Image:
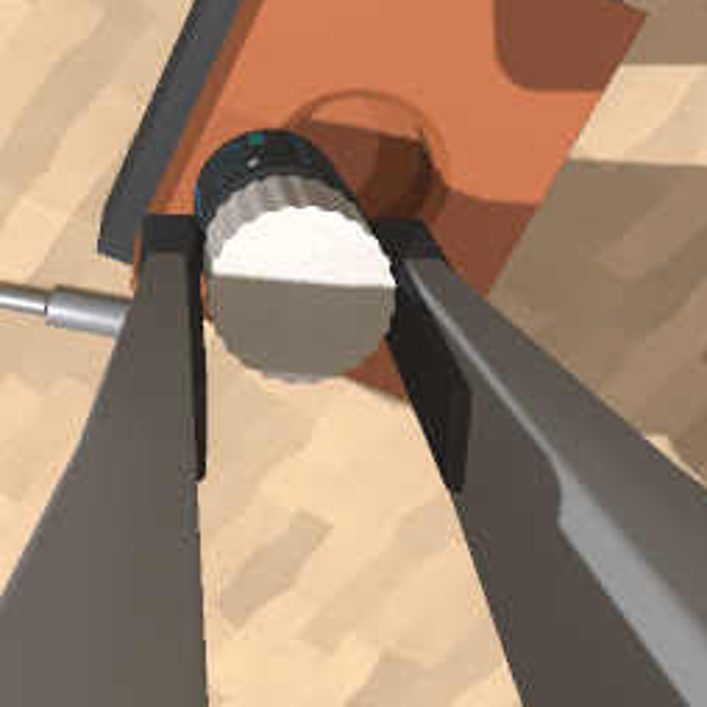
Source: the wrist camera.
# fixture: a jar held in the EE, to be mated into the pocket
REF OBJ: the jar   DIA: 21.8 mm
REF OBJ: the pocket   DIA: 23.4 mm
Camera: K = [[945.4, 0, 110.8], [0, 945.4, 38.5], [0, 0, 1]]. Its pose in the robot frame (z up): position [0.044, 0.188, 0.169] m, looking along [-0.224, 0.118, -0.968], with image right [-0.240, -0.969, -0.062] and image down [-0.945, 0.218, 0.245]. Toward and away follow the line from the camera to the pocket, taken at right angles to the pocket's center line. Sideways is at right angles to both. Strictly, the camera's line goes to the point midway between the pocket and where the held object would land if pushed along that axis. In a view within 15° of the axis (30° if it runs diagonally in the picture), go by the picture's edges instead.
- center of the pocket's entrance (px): [355, 178]
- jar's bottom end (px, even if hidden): [266, 198]
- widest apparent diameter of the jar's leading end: 121 px
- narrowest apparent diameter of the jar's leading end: 116 px
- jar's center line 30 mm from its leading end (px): [294, 277]
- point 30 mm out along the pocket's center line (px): [404, 278]
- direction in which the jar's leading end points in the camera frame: [0.06, -0.14, 0.99]
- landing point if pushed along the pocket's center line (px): [265, 195]
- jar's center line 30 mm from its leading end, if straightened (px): [291, 304]
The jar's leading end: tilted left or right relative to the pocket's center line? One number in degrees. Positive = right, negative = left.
-2.6
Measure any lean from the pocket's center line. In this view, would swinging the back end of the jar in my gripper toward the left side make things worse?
No
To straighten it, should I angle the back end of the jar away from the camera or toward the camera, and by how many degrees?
Away from the camera, 5.8 degrees
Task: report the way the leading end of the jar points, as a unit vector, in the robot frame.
[-0.11, 0.03, -0.99]
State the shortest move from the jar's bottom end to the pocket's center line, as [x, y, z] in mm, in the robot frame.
[-0.1, -13.3, 0.0]
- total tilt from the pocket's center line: 6.4°
